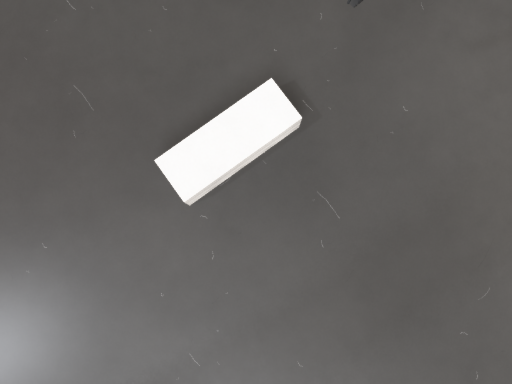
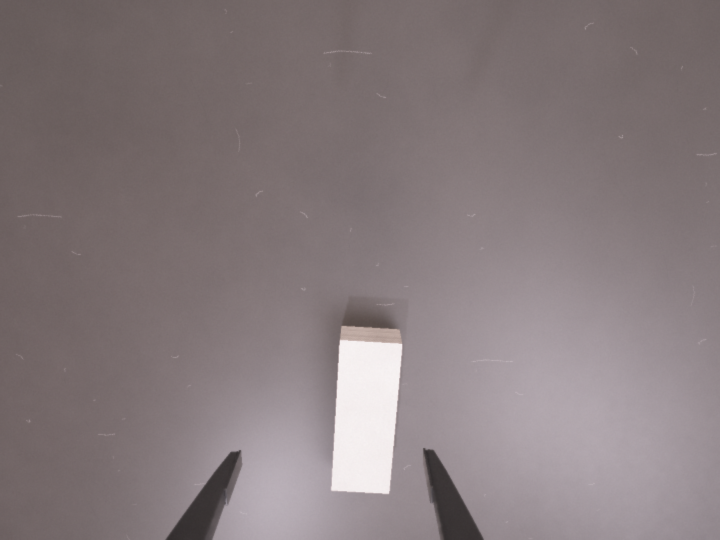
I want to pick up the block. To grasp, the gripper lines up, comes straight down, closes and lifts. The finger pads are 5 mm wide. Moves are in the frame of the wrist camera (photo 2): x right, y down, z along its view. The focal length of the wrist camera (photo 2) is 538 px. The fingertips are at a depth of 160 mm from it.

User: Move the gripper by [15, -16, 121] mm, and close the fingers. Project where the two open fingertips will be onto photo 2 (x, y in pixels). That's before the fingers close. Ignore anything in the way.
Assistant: [321, 346] and [425, 344]

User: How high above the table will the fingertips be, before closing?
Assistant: 6 mm

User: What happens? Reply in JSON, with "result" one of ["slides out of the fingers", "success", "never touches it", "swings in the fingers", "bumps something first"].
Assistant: {"result": "success"}

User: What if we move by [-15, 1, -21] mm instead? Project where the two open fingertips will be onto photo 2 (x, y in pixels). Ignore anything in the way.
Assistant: [166, 491] and [374, 489]

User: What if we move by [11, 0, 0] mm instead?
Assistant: [279, 457] and [460, 455]
